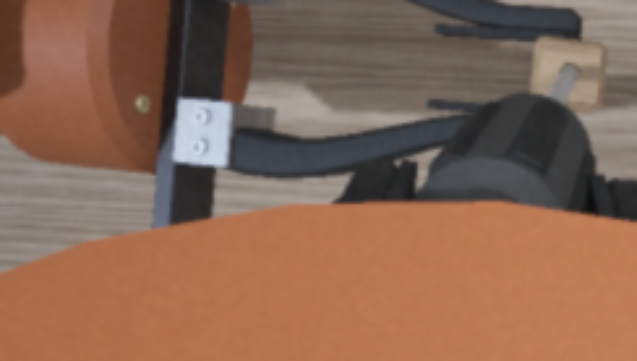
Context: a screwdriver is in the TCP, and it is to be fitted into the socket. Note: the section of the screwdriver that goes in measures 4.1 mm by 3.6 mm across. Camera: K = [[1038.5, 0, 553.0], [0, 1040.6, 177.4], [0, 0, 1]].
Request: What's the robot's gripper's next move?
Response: Tilt the screwdriver's tail end 7° right and 14° up in the image, pivoting on its leading end. Then guide it straight in.
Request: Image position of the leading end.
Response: x=569, y=73
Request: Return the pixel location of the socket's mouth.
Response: x=569, y=72
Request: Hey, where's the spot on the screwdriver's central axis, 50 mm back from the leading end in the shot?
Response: x=545, y=121
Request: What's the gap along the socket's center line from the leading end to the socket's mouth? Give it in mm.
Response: Hard to tell when looking along the axis: roughly 0 to 14 mm. A side view would settle it.
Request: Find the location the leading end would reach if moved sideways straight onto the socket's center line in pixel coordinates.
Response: x=569, y=72
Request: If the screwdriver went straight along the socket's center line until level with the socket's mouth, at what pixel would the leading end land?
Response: x=569, y=73
